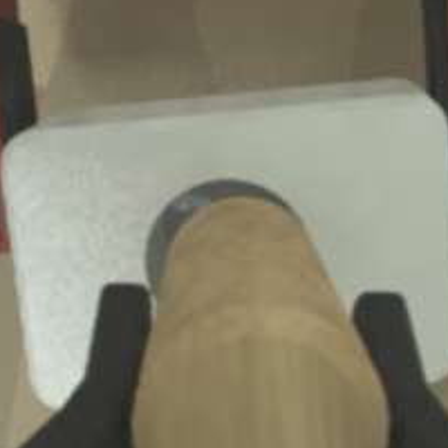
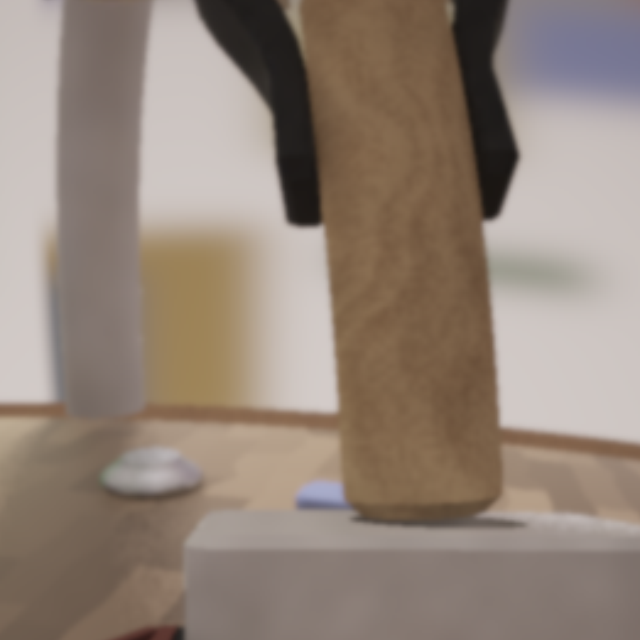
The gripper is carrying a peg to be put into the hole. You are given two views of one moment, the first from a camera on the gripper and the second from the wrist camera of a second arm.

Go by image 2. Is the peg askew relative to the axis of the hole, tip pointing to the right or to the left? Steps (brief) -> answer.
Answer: Tip at x=423, y=511
50 mm back along its center line: x=390, y=120
If it were straight, that would be at x=412, y=129
The difference has a component of 21.4 px to the left
At about 7.79 px/mm, that's 21.4 / 7.79 = 2.7 mm
Its back end leans asin(2.7 / 50) = 3° that way, so its tip points to the right
Final answer: Right

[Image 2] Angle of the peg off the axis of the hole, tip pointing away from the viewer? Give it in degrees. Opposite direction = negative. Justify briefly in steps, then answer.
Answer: If it were straight, the peg would be seen about 87° from end-on
It's seen about 83° from end-on
Its back end leans 87 - 83 = 4° toward the viewer, so its tip points away from the viewer
Final answer: 4

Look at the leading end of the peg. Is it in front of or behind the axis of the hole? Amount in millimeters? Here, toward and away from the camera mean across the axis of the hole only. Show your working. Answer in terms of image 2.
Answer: Image 2: tip at x=423, y=511, hole at x=438, y=520
Image 1: tip at x=241, y=270, hole at x=228, y=263
Let g be the gap along the axis, d the offset away from image 2's camera, and s the offset to the right in image 2
s ≈ -1.9 mm
In image 2 it looks 1.0 mm out along the axis: 1.0 g + 0.07 d = 1.0
In image 1 it looks 0.5 mm out along the axis: 0.23 g + 0.97 d + 0.06 s = 0.5
Solving: g = 1.0 mm, d = 0.4 mm
Final answer: Behind, 0.4 mm

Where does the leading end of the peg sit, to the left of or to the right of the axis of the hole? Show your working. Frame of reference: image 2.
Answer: Tip at x=423, y=511, hole at x=438, y=520
Gap along the axis ≈ 1.0 mm
Pushed straight in, it lands at x=423, y=519
Its miss has a component of 15.4 px to the left
Scale that way ≈ 8.17 px/mm
Offset = 15.4 / 8.17 = 1.9 mm
Final answer: Left

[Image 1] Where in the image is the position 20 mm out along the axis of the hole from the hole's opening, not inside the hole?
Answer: x=218, y=301

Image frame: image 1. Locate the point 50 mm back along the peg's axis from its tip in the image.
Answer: x=253, y=367

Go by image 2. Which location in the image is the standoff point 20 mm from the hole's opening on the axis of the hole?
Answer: x=439, y=355

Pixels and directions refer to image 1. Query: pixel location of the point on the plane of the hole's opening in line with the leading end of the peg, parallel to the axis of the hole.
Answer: x=242, y=268
